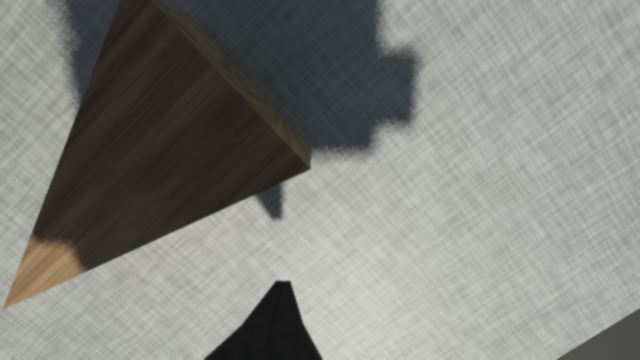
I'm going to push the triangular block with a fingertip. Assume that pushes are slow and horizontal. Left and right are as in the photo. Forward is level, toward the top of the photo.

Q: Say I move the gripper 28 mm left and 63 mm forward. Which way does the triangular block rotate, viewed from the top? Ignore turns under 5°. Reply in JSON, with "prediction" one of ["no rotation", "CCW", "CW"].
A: {"prediction": "CCW"}

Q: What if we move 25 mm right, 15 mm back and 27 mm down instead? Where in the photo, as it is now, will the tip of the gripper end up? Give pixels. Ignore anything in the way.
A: (350, 291)
